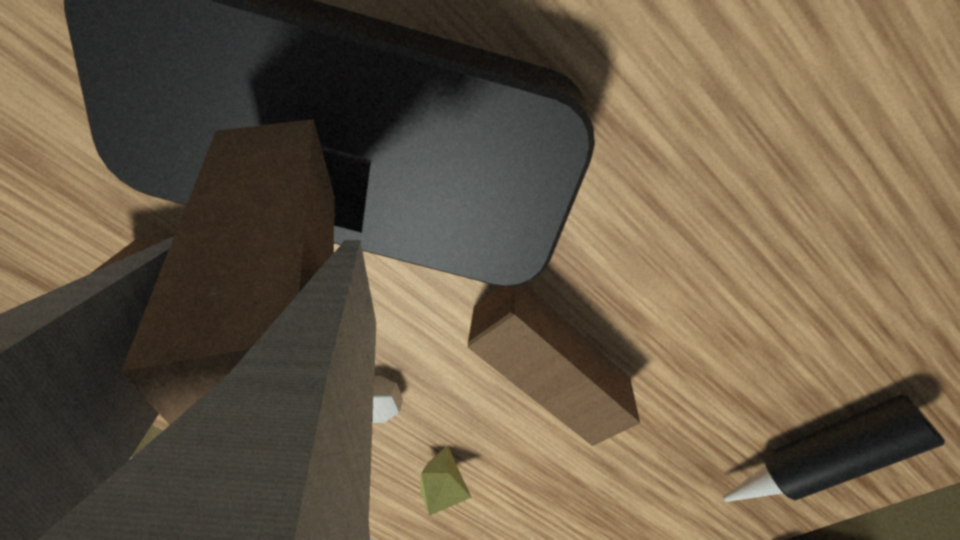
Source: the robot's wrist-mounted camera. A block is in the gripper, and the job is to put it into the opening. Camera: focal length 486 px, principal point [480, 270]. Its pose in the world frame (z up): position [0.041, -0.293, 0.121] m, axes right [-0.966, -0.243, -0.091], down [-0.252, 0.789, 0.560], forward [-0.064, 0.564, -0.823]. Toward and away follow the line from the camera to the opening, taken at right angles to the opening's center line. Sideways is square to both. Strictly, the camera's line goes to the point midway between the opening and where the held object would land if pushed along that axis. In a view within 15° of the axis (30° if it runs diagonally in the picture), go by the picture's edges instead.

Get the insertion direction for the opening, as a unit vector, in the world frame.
[0.00, 0.00, -1.00]

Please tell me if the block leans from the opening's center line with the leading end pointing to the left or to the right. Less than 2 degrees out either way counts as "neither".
Left

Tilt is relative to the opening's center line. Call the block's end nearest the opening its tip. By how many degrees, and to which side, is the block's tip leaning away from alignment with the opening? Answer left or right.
18 degrees, left

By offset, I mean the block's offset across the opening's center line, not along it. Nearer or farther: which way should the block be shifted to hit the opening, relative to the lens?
Farther

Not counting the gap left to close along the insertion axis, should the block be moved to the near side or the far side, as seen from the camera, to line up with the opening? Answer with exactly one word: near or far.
far

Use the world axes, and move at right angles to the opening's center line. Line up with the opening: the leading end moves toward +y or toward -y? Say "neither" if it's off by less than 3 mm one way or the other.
+y

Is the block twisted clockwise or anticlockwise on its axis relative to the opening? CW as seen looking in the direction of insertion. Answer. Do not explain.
Anticlockwise

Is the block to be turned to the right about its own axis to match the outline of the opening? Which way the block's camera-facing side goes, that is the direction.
Yes

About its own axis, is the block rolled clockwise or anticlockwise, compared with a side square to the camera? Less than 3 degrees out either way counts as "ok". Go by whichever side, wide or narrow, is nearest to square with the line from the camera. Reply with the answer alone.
Anticlockwise

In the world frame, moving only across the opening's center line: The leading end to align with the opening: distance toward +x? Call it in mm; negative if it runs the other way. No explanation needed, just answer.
-7.7

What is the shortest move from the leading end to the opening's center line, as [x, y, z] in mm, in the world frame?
[-7.7, 6.6, 0.0]

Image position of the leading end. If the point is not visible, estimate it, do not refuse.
[279, 164]

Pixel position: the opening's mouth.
[325, 187]

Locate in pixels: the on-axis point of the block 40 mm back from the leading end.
[257, 297]

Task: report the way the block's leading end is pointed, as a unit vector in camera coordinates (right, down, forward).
[-0.21, -0.67, 0.72]

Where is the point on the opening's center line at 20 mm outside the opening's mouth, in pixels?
[289, 229]

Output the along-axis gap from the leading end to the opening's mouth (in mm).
7.0 mm

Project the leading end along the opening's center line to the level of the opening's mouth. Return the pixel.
[293, 152]
